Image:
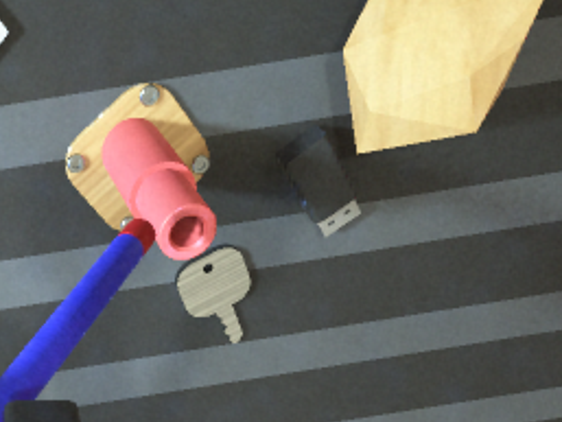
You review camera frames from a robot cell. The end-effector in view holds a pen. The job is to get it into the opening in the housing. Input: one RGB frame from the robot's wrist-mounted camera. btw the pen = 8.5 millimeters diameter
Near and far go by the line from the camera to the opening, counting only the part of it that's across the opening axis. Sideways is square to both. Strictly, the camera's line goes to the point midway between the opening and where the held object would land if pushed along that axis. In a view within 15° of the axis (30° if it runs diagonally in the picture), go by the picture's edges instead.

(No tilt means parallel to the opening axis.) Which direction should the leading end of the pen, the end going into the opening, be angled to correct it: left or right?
left

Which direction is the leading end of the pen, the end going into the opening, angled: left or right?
right

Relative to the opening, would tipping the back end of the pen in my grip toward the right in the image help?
Yes

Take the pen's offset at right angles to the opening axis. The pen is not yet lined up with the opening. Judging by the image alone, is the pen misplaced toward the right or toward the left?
Toward the left

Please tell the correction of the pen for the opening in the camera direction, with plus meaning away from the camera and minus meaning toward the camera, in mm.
+15.6 mm

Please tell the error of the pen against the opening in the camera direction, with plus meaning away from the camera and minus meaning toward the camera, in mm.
-15.6 mm
